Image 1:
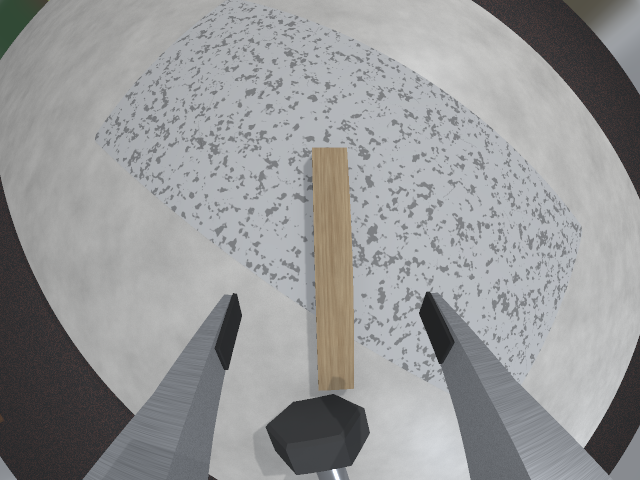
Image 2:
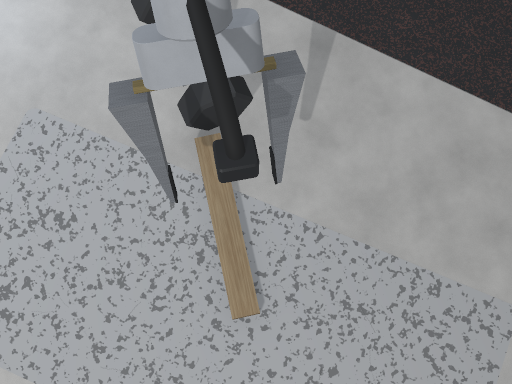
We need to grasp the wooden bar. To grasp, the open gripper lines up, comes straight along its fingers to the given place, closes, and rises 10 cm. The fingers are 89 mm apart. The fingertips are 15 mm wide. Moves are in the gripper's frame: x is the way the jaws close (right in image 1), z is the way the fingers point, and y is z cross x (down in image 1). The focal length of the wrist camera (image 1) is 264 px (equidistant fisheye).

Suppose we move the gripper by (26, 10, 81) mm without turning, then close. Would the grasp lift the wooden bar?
Yes.
